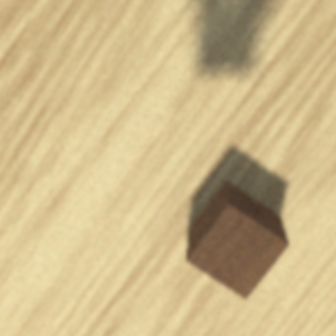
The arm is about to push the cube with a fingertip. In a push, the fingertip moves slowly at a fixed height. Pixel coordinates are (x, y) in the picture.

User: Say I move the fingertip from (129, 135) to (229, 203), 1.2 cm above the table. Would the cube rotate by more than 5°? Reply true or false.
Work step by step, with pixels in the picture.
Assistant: In the picture, it goes mostly right.
The center of mass is at (235, 237).
The push's line passes above the center of mass.
Pushing right, above the center of mass, turns it clockwise.
Answer: true
